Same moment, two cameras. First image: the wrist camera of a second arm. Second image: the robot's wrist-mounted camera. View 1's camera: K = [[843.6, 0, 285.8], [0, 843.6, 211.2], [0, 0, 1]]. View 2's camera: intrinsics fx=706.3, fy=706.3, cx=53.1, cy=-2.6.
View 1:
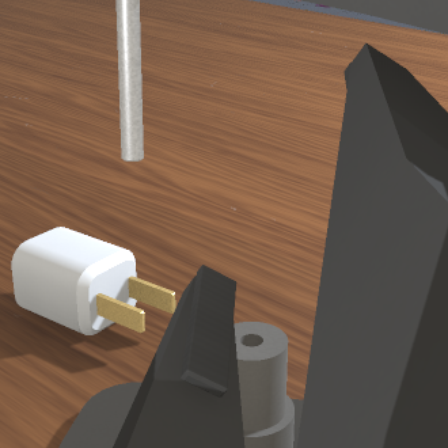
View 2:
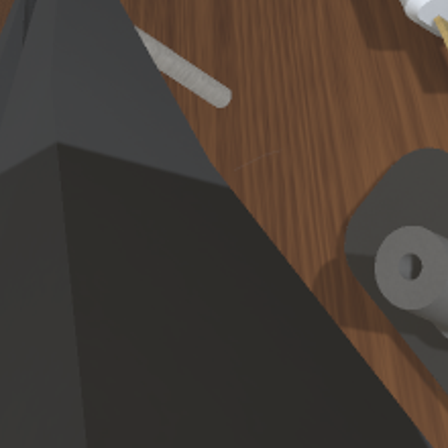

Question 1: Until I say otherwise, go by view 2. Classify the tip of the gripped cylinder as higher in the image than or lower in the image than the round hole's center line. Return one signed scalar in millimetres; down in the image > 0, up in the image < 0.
-13.4

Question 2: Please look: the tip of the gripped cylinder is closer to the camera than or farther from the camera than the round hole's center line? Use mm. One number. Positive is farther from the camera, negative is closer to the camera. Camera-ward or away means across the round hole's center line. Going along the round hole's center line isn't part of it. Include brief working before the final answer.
View 2: tip at (224, 99), round hole at (410, 266)
View 1: tip at (132, 159), round hole at (251, 340)
Let g be the gap along the axis, d the offset away from view 2's camera, and s the offset downward in view 2
s ≈ -13.4 mm
In view 2 it looks 40.7 mm out along the axis: 0.63 g + 0.78 d + 0.05 s = 40.7
In view 1 it looks 36.7 mm out along the axis: 0.85 g - 0.07 d - 0.52 s = 36.7
Solving: g = 36.9 mm, d = 23.2 mm
Answer: 23.2
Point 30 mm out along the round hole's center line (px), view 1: (253, 211)
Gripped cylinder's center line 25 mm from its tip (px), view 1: (128, 36)
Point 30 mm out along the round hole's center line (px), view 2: (296, 213)
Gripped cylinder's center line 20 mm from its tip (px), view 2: (152, 51)
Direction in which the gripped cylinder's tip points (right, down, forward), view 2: [0.79, 0.52, 0.34]
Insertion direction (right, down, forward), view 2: [0.84, 0.44, 0.33]
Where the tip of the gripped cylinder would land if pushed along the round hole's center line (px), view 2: (349, 163)
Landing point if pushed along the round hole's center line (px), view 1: (139, 315)

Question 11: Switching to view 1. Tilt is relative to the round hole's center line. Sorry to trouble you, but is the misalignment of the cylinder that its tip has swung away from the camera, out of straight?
No

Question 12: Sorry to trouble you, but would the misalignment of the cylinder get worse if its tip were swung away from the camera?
No
